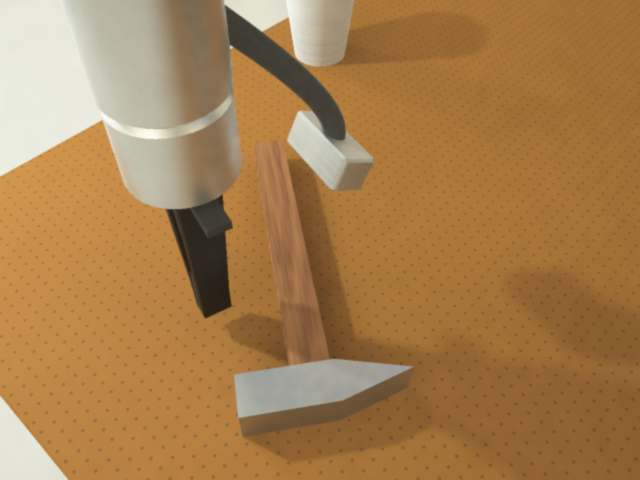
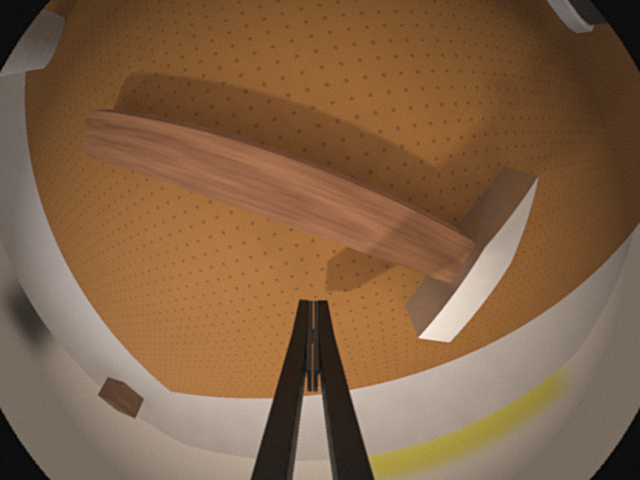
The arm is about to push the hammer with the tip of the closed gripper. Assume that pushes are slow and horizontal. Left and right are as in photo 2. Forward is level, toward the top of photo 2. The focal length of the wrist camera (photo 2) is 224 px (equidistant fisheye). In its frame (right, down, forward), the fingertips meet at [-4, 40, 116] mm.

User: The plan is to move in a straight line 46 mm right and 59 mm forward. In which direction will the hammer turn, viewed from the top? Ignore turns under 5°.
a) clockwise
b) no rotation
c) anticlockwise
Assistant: a

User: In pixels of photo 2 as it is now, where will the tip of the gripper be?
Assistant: [415, 208]

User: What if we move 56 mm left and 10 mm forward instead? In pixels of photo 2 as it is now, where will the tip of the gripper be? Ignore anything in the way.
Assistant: [211, 296]

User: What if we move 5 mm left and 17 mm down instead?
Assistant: [305, 294]
